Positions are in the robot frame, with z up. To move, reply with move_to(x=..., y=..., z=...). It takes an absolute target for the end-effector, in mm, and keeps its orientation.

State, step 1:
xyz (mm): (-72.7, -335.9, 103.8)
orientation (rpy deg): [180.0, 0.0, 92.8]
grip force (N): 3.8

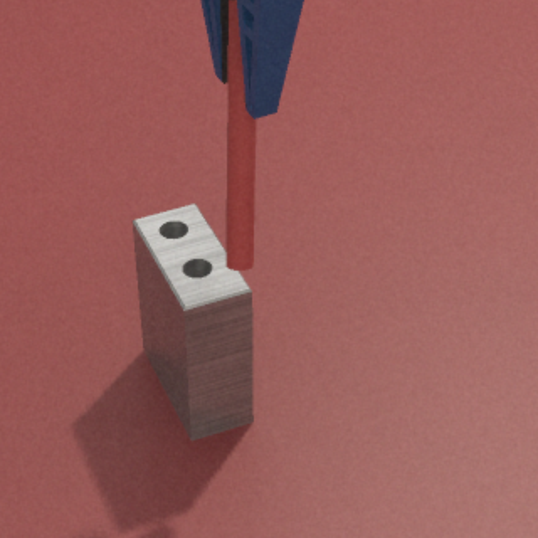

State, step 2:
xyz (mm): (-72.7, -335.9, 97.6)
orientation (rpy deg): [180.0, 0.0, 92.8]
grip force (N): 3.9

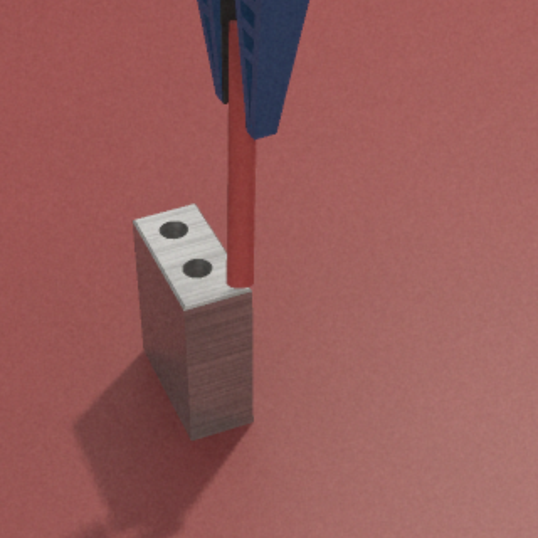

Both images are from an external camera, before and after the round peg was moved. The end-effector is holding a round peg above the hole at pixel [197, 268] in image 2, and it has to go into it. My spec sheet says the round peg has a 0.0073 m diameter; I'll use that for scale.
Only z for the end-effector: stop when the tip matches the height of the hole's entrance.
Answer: move_to(x=-72.7, y=-335.9, z=94.4)

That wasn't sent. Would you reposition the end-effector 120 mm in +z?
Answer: move_to(x=-72.7, y=-335.9, z=217.6)

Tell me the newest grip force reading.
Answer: 3.9 N
